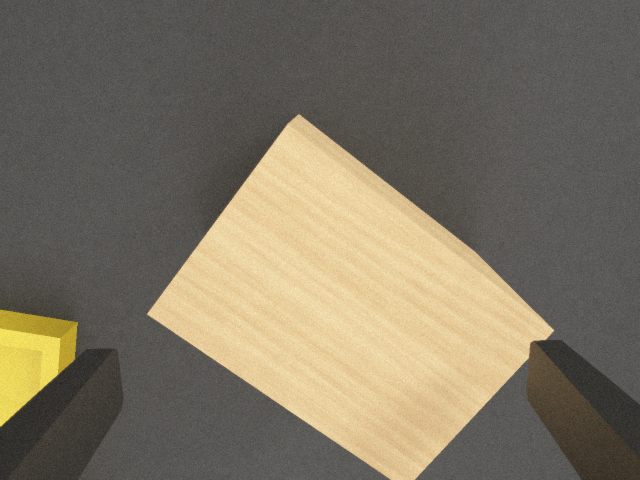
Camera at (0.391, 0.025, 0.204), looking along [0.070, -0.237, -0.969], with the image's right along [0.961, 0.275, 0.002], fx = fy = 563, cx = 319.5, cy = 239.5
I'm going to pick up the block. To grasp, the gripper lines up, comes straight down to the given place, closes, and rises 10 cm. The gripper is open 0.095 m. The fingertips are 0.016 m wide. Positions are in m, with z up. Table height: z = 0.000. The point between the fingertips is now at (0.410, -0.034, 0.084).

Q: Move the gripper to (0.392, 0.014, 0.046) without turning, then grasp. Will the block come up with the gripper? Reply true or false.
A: false

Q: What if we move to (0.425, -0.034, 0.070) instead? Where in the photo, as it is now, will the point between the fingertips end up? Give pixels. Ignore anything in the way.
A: (381, 360)

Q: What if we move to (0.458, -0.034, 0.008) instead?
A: (446, 306)
